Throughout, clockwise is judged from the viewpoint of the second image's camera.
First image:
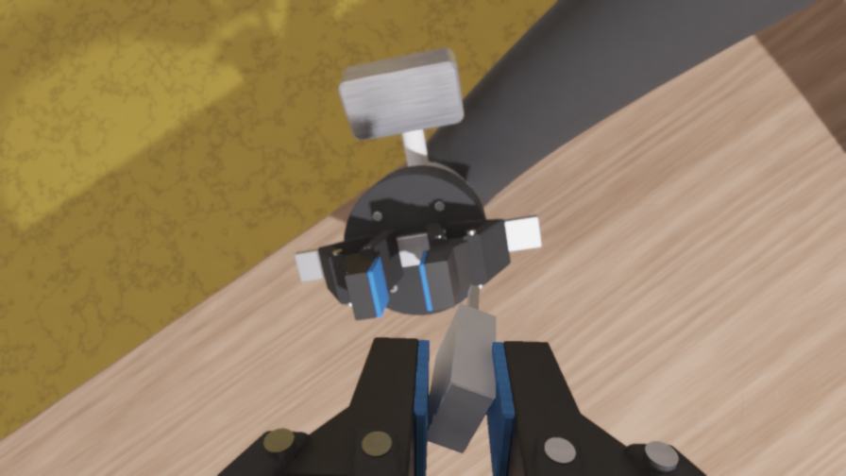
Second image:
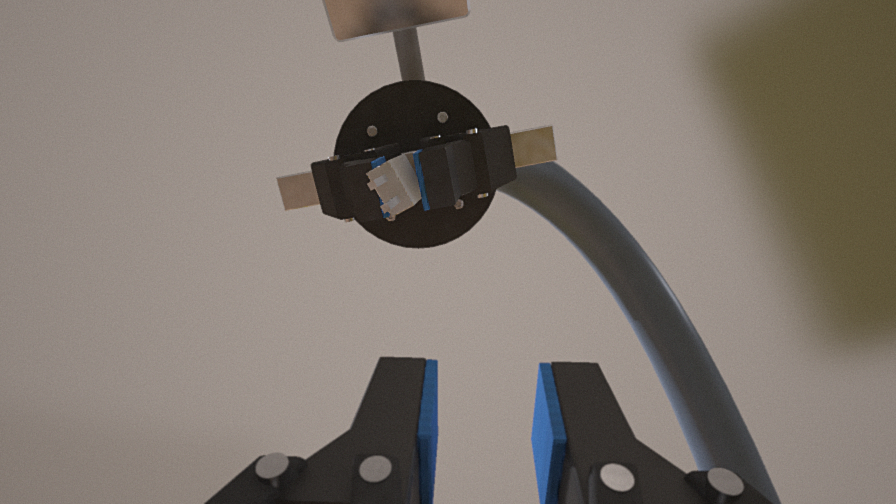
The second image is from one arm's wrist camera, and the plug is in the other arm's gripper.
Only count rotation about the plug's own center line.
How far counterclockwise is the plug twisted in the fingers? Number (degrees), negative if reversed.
19
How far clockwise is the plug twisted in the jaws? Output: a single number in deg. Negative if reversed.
-19
